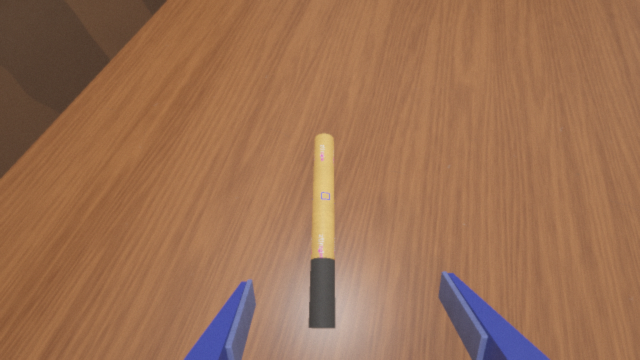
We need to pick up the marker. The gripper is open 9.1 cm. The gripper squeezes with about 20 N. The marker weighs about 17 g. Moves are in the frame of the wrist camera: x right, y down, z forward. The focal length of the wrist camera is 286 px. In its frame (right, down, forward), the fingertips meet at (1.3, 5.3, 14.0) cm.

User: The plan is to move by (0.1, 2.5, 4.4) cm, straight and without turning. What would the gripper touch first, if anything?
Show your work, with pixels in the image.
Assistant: Path of the gripper's tip: (346, 288) to (342, 300)
Height above the table: 5.2 cm to 0.1 cm
After 4.6 cm, a finger hits the table at (271, 311).
Answer: The table
